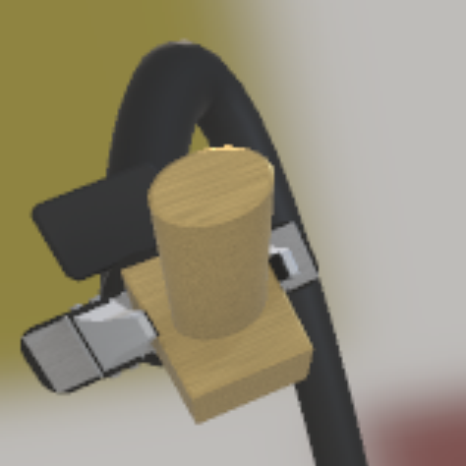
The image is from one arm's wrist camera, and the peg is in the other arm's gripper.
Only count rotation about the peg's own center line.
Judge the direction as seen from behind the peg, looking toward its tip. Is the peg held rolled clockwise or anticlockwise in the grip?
Anticlockwise
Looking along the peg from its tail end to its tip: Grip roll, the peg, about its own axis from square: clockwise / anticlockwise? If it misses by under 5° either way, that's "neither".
neither
